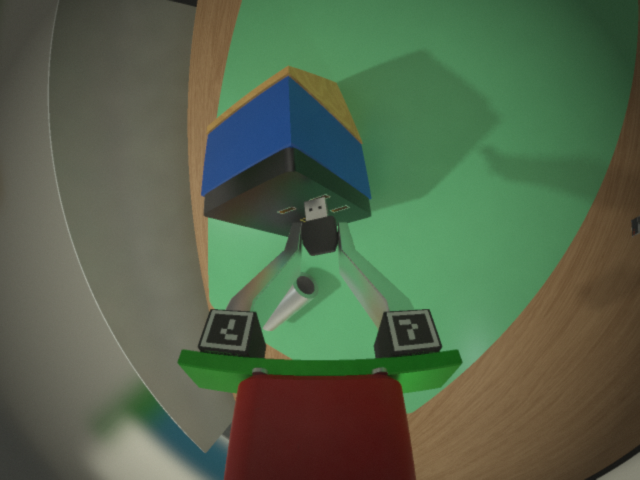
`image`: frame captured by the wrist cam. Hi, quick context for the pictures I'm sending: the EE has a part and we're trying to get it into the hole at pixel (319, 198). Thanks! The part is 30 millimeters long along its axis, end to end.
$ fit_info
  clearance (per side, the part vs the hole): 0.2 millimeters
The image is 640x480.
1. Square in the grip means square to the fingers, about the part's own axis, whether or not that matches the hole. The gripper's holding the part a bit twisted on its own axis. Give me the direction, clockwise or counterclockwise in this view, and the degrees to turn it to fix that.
Clockwise, 15°

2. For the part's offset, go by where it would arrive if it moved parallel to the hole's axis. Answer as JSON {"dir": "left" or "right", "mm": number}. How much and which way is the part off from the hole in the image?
{"dir": "left", "mm": 2.6}

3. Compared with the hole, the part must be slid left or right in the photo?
Right

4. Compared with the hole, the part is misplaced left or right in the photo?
Left

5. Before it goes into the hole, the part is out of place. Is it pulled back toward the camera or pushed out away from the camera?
Pulled back

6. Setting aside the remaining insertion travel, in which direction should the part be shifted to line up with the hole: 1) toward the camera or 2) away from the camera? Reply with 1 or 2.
2

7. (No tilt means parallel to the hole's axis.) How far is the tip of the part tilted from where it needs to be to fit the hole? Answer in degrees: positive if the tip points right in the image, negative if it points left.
-2°

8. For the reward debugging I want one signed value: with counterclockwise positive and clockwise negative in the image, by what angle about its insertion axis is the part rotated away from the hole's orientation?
-19°
